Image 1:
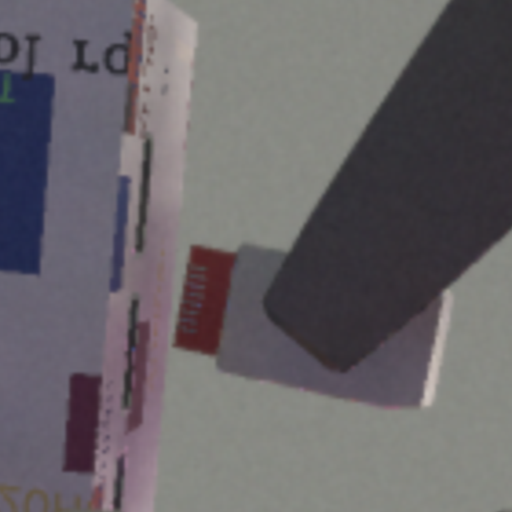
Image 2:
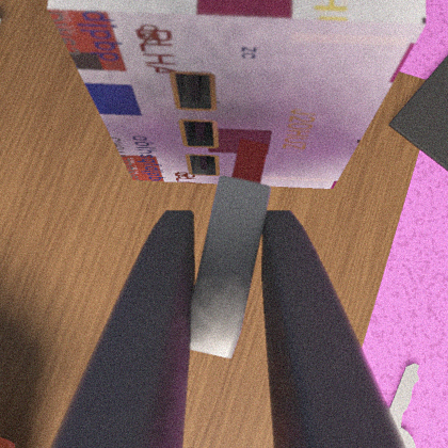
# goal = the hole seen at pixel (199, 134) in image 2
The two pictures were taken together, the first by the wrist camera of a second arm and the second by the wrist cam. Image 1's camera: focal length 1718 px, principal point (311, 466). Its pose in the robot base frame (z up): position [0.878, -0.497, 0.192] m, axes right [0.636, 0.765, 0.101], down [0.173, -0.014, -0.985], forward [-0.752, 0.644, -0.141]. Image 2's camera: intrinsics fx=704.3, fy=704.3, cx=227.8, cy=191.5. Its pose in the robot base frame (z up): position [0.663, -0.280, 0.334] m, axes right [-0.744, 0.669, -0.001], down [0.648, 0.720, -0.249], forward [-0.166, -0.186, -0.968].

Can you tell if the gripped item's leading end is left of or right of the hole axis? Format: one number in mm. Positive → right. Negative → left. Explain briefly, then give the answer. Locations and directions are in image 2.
Tip at (253, 150), hole at (199, 134)
Gap along the axis ≈ 6.9 mm
Pushed straight in, it lands at (254, 122)
Its miss has a component of 54.4 px right
Scale that way ≈ 4.09 px/mm
Offset = 54.4 / 4.09 = 13.3 mm
Final answer: 13.3

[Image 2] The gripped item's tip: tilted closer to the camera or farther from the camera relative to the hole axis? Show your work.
If it were straight, the gripped item would be seen about 72° from end-on
It's seen about 77° from end-on
Its tail end leans 77 - 72 = 5° farther from the camera, so its tip points closer to the camera
Final answer: closer

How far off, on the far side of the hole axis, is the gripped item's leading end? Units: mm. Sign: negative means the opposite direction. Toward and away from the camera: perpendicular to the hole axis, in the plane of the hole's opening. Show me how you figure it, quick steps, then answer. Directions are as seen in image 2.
Image 2: tip at (253, 150), hole at (199, 134)
Image 1: tip at (186, 296), hole at (130, 354)
Let g be the gap along the axis, d the offset away from image 2's camera, and s the offset to the right in image 2
s ≈ 13.3 mm
In image 2 it looks 2.9 mm out along the axis: 0.95 g + 0.32 d - 0.01 s = 2.9
In image 1 it looks -11.5 mm across the axis (down is positive): 1.0 d - 0.07 s = -11.5
Solving: g = 6.8 mm, d = -10.6 mm
Final answer: -10.6
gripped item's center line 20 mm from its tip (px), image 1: (291, 318)
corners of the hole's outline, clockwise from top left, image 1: (131, 300), (138, 298), (129, 406), (121, 410)
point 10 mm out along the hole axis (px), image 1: (186, 360)
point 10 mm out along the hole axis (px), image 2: (197, 172)
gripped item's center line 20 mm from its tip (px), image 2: (235, 232)
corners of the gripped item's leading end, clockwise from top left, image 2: (240, 137), (268, 144), (265, 161), (239, 155)
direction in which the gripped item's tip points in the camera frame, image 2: [0.21, -0.96, 0.15]
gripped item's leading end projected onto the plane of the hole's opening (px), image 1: (149, 292)
